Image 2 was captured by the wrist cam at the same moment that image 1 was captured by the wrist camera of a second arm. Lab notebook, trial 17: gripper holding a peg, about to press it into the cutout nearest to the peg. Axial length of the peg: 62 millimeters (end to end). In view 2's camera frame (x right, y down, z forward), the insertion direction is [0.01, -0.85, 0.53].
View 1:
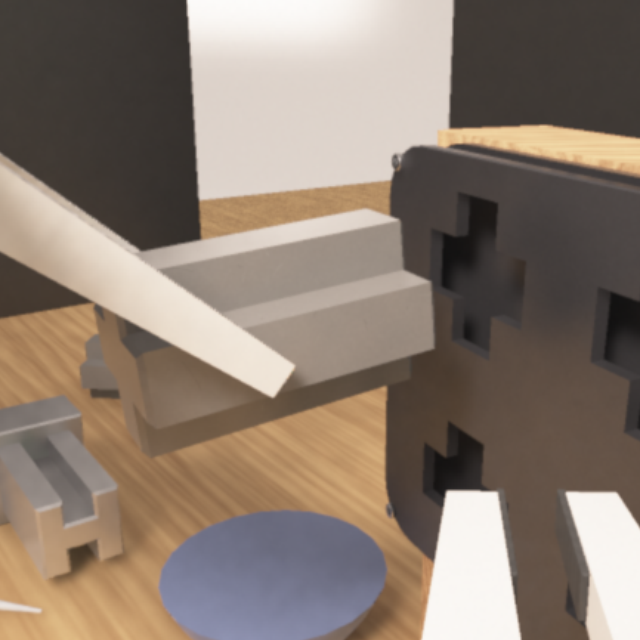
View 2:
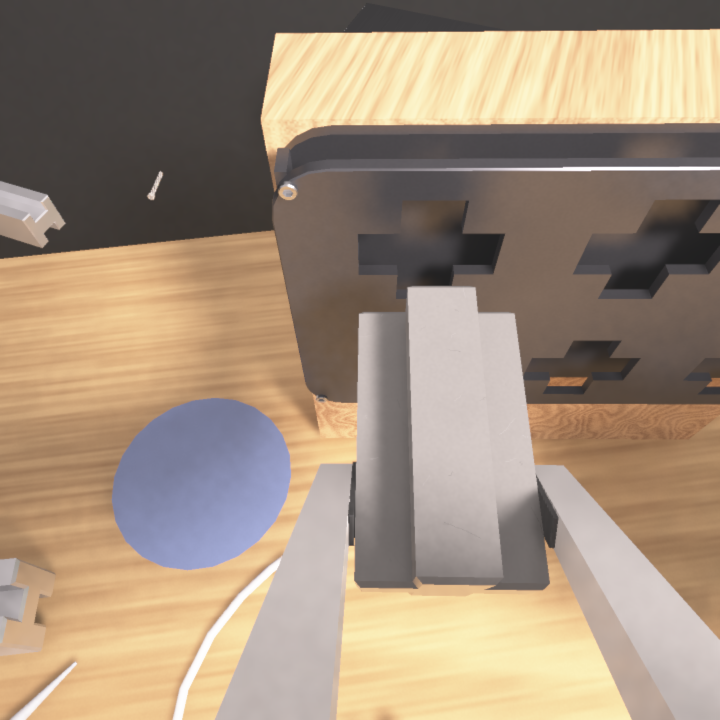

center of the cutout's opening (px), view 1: (473, 276)
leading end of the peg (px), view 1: (393, 292)
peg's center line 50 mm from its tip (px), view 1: (178, 346)
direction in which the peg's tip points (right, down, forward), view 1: [0.86, -0.23, 0.46]
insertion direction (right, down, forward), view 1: [0.85, -0.15, 0.50]
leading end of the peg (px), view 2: (433, 325)
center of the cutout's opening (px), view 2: (428, 255)
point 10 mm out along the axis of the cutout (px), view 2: (430, 283)
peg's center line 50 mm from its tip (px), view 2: (444, 529)
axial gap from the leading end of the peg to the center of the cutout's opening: 22.5 mm
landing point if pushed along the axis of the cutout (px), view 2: (428, 258)
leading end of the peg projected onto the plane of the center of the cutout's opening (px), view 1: (473, 280)
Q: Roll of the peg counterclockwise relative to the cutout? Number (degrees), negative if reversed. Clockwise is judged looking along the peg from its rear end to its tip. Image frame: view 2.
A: 1
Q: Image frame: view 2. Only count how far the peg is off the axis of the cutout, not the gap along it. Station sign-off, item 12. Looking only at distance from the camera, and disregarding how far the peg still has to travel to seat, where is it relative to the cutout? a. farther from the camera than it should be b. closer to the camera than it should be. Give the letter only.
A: a
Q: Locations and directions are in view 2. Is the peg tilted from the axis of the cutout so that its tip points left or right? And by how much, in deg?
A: right, 1°
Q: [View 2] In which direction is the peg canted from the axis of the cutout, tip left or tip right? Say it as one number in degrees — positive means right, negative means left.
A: 1
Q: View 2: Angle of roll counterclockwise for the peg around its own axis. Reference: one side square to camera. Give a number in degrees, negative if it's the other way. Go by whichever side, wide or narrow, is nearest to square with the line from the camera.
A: -7
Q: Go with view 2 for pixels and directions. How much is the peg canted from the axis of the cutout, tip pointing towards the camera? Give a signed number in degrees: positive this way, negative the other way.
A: 5
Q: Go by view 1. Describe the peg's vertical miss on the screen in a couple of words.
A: Too far down
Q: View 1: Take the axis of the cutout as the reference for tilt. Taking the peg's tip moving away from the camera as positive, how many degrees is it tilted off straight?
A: -2°
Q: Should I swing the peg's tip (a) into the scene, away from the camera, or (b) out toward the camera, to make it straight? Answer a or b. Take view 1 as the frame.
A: a
